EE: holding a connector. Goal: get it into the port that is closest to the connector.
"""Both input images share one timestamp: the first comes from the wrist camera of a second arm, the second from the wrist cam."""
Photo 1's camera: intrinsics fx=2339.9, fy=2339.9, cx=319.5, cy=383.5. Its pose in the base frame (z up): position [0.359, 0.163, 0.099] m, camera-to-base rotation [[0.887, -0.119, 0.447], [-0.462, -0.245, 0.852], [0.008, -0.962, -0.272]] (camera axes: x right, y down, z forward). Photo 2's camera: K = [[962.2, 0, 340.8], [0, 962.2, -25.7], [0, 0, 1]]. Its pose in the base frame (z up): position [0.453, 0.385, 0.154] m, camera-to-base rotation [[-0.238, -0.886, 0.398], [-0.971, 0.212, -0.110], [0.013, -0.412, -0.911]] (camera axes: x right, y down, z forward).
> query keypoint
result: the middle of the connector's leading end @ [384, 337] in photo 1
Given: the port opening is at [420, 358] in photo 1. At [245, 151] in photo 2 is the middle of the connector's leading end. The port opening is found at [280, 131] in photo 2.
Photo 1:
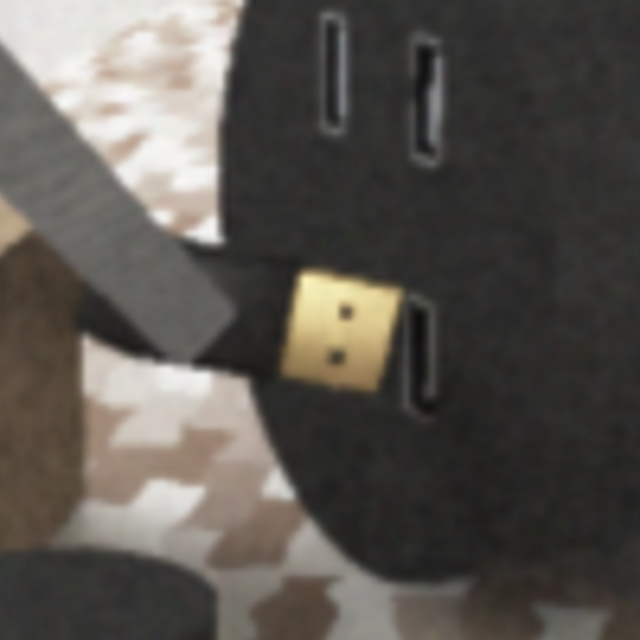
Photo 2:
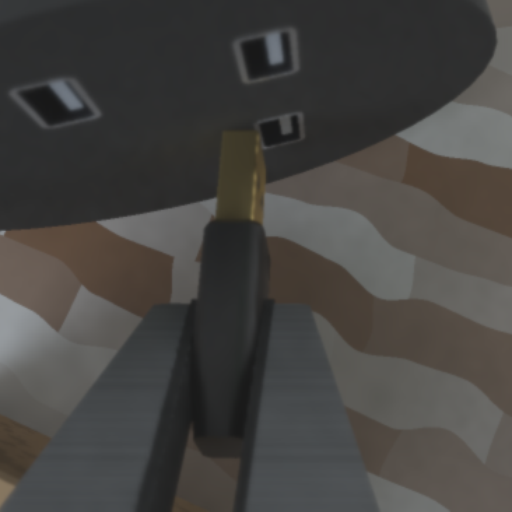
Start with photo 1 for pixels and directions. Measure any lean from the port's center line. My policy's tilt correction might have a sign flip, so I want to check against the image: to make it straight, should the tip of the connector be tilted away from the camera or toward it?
The tip should be tilted away from the camera.
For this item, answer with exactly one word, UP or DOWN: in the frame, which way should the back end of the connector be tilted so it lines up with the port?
DOWN
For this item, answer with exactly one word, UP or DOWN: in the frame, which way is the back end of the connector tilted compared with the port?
UP
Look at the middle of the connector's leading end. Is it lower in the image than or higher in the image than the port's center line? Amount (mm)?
Higher, 2.8 mm
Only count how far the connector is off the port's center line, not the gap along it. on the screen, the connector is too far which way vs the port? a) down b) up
b
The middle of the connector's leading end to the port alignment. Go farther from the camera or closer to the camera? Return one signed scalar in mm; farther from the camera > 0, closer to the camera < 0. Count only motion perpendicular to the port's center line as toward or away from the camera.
-4.3
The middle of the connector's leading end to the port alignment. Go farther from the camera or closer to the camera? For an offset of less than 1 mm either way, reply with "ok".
Closer
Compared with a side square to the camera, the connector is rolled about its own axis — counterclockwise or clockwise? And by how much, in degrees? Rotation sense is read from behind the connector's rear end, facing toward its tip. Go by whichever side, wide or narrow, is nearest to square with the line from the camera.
Hard to tell from this view: probably between 35° clockwise and 6° clockwise. A closer look or another angle would help.
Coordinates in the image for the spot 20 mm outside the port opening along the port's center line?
[261, 379]
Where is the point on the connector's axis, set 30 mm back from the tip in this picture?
[129, 292]
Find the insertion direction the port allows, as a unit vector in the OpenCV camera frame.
[0.89, -0.12, 0.45]
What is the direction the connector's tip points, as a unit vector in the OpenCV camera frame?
[0.95, 0.16, 0.28]
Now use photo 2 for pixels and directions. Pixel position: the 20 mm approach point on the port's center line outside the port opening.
[315, 285]
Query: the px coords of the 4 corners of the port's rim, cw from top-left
[258, 122], [297, 113], [300, 139], [264, 147]
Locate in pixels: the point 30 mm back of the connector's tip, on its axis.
[226, 398]
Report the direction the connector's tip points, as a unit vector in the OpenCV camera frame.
[0.01, -0.80, 0.61]
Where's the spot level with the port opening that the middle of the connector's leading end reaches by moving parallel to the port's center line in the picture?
[242, 137]
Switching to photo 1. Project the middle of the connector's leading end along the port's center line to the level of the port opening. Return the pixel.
[399, 336]
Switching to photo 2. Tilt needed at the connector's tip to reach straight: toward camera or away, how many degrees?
Toward, 13°
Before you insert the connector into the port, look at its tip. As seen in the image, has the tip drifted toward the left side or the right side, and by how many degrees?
The right side, 14 degrees
